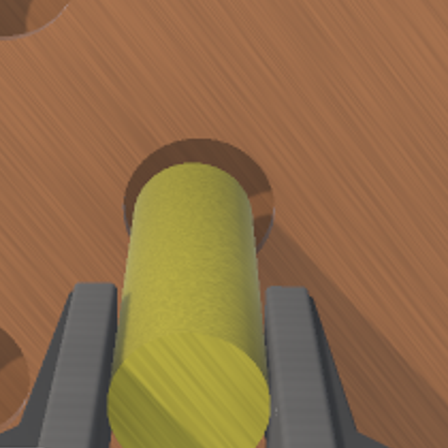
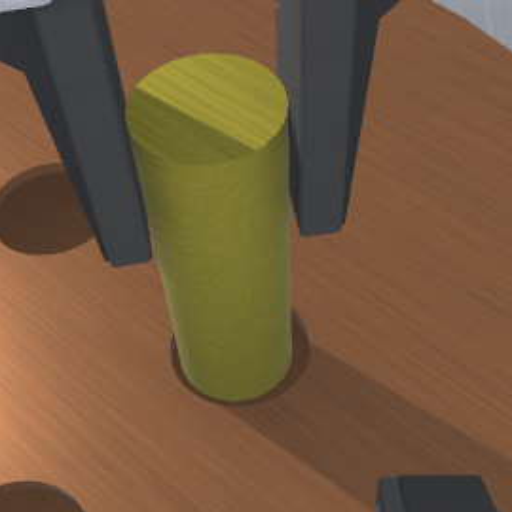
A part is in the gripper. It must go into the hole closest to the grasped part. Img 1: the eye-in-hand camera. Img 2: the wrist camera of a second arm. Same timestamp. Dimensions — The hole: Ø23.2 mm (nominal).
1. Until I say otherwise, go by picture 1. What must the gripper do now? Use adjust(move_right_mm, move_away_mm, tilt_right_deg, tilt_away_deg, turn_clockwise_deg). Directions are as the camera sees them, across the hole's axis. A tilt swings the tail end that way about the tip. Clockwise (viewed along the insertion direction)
adjust(0.9, -1.4, 0, 0, 0)
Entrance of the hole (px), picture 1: (198, 209)
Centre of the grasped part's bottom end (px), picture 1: (192, 218)
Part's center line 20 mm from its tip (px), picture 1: (191, 283)
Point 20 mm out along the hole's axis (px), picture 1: (198, 273)
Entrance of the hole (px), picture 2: (240, 346)
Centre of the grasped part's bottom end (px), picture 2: (236, 353)
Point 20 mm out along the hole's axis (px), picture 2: (231, 263)
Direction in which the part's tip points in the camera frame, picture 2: [0.05, 0.47, 0.88]
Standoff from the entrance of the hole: 0.2 mm
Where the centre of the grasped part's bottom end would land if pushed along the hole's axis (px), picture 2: (236, 354)
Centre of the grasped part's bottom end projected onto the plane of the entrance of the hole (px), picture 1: (192, 218)
